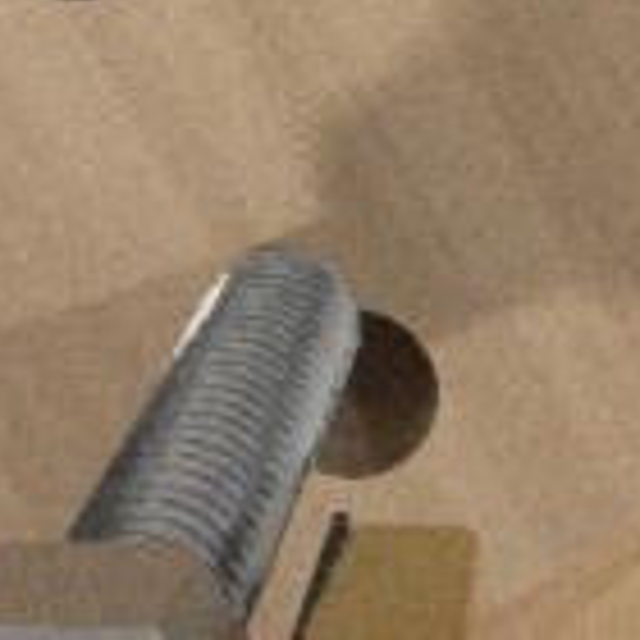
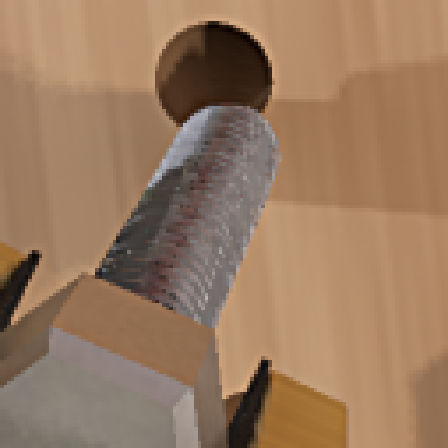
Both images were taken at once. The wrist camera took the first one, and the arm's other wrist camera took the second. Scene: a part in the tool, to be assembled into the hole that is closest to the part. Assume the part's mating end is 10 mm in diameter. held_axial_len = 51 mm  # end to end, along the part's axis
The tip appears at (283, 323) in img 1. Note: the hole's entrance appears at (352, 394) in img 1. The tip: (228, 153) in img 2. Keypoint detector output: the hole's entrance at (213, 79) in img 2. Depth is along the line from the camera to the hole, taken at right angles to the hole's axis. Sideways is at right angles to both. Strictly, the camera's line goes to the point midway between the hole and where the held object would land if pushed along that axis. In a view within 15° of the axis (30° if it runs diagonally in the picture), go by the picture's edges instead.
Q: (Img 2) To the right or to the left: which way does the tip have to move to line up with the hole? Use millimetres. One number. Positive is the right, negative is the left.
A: -4.5
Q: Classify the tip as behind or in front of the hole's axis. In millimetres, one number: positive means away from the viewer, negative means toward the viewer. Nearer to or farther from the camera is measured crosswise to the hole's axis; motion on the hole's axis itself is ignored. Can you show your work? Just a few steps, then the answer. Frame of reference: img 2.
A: Img 2: tip at (228, 153), hole at (213, 79)
Img 1: tip at (283, 323), hole at (352, 394)
Let g be the gap along the axis, d the offset away from img 2's camera, and s the offset to the right in img 2
s ≈ 4.5 mm
In img 2 it looks 4.9 mm out along the axis: 0.36 g + 0.93 d - 0.04 s = 4.9
In img 1 it looks -2.5 mm out along the axis: 0.42 g - 0.88 d + 0.24 s = -2.5
Solving: g = 1.6 mm, d = 4.8 mm
Final answer: 4.8
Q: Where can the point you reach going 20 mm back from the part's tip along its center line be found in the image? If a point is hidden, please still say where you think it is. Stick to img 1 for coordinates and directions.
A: (212, 470)
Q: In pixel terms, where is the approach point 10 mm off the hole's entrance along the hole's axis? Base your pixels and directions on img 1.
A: (325, 466)
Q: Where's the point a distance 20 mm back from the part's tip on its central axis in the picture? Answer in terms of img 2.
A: (181, 248)
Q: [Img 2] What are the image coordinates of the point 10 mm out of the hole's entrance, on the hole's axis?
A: (191, 117)
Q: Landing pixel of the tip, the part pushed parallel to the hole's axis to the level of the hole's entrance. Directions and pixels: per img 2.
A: (231, 147)
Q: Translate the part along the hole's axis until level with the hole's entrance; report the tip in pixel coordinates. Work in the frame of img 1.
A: (288, 313)
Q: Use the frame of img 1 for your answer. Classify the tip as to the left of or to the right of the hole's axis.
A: left
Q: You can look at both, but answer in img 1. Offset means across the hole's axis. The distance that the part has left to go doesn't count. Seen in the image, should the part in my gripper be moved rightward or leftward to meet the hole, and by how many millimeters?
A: Rightward, 5.8 mm
